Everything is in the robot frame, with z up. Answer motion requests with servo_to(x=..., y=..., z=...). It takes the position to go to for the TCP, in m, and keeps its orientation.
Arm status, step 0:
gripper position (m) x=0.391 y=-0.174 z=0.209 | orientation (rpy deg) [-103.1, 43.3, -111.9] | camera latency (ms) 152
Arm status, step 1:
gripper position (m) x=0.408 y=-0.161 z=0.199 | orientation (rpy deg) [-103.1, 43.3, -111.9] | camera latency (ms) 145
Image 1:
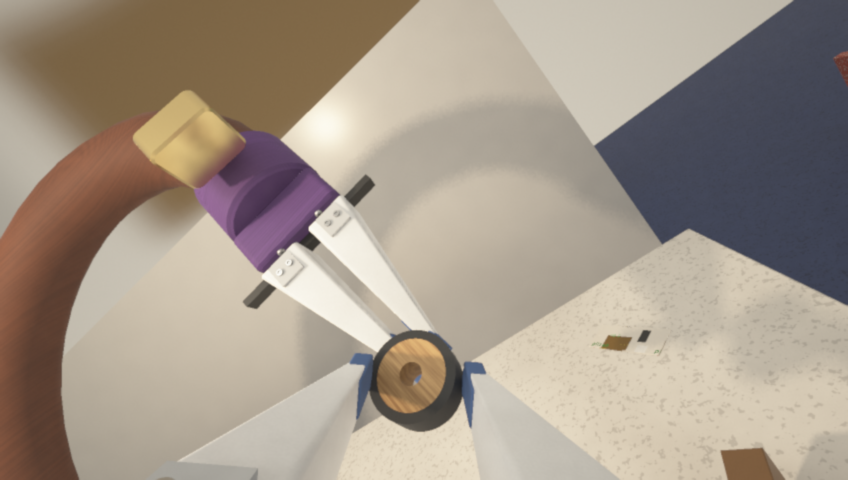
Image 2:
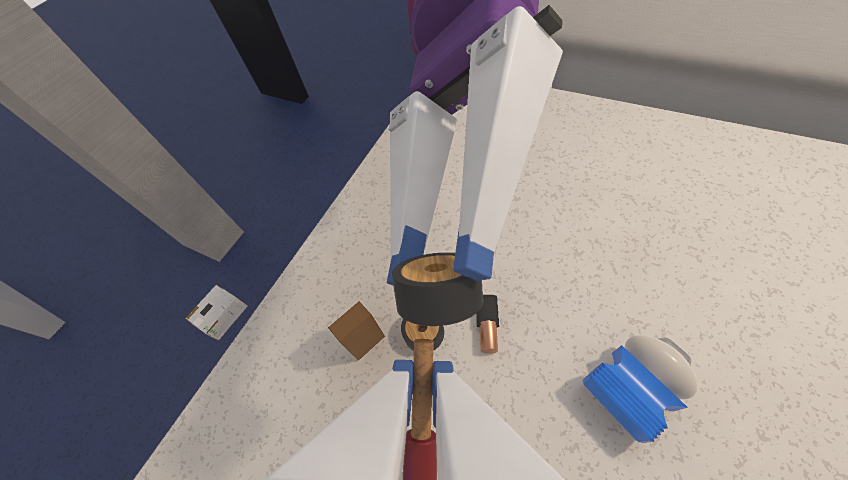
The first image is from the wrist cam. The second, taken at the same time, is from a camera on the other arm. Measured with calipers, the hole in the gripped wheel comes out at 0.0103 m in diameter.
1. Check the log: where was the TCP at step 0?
x=0.391 y=-0.174 z=0.209
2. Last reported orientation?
[-103.1, 43.3, -111.9]
